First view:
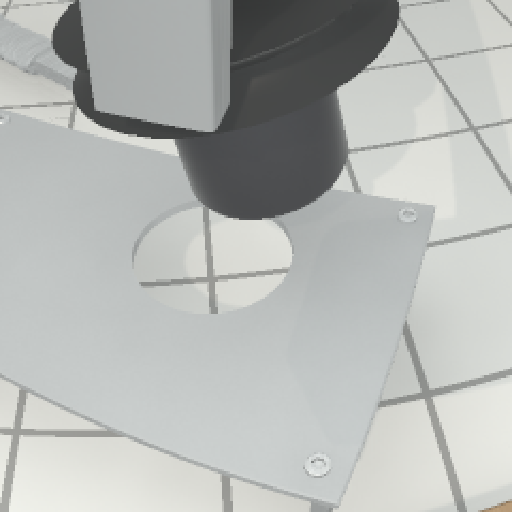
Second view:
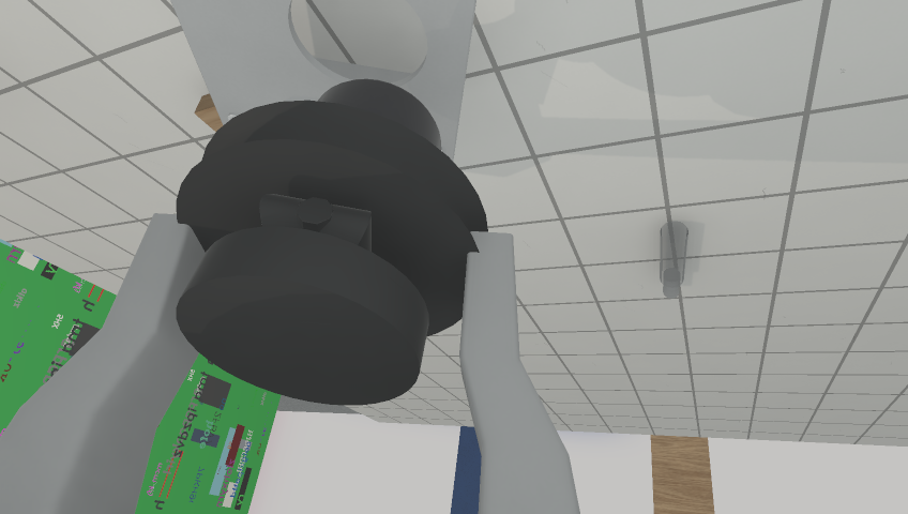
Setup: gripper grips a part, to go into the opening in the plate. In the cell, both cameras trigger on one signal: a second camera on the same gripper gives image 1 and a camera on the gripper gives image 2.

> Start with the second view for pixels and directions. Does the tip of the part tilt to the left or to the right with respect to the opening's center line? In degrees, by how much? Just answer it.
Right, 4 degrees
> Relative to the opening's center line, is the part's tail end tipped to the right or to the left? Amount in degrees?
Left, 4 degrees
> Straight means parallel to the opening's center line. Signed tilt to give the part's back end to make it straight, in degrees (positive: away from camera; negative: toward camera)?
+11°
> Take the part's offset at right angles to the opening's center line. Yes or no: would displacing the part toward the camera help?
Yes
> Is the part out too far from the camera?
Yes
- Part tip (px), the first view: (270, 167)
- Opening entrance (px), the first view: (212, 251)
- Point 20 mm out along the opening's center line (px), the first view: (205, 181)
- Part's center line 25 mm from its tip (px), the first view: (238, 58)
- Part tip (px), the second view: (377, 134)
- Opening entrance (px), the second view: (358, 38)
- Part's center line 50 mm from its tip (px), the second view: (316, 306)
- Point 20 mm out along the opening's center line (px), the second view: (339, 99)
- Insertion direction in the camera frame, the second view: [0.13, -0.87, 0.47]
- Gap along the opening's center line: 19.6 mm
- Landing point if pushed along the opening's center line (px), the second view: (392, 75)
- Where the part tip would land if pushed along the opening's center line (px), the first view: (271, 236)
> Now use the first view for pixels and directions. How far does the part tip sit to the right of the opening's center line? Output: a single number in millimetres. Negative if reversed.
12.4
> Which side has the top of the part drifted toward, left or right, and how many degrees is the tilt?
Left, 11°
